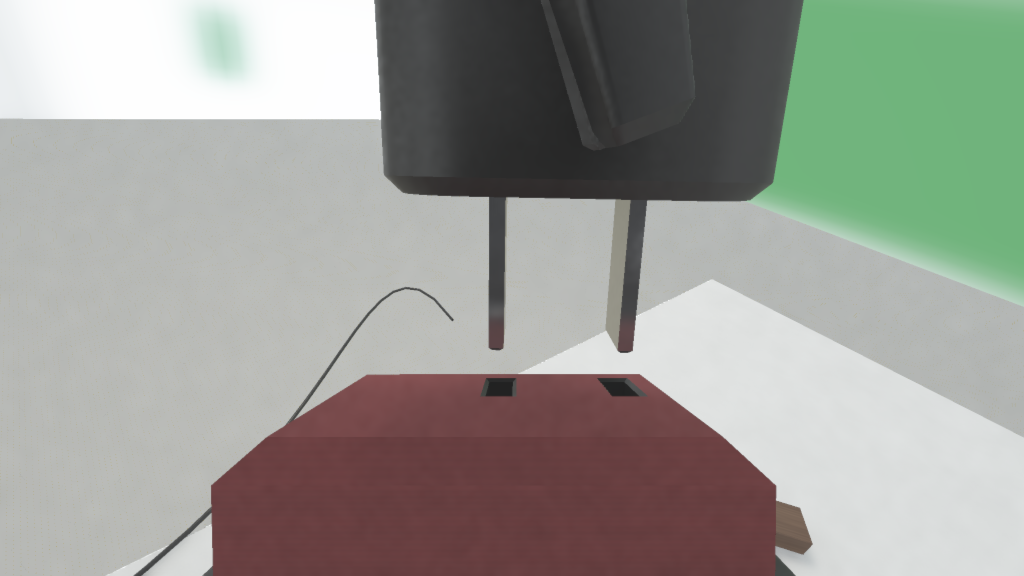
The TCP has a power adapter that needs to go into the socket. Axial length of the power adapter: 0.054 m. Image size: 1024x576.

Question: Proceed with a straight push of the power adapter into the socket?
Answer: Not yet. Tilt the power adapter's tail end 3° left and 13° farther from the camera, pivoting on its leading end. Then push it straight in.
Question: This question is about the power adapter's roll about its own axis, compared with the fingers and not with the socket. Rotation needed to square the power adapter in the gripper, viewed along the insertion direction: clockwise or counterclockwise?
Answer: Counterclockwise
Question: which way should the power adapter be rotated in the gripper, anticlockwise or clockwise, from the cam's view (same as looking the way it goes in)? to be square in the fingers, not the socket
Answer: anticlockwise
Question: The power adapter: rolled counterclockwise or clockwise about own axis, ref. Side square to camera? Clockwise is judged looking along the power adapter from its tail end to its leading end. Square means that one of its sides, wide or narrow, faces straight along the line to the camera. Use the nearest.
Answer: counterclockwise
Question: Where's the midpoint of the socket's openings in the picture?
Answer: [559, 386]
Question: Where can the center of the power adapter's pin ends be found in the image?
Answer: [557, 341]
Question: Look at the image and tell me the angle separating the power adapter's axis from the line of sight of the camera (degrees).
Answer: 69°
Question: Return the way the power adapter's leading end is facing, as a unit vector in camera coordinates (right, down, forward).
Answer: [-0.02, 0.96, 0.26]
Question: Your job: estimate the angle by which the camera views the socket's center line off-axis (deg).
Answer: 77°
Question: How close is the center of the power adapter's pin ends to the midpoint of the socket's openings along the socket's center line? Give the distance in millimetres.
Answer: 4.8 mm
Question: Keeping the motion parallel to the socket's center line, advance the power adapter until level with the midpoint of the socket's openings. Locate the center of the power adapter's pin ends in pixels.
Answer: [557, 386]
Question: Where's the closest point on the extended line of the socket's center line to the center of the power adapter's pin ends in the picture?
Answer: [559, 341]
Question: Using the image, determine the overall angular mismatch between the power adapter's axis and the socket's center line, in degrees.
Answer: 14°
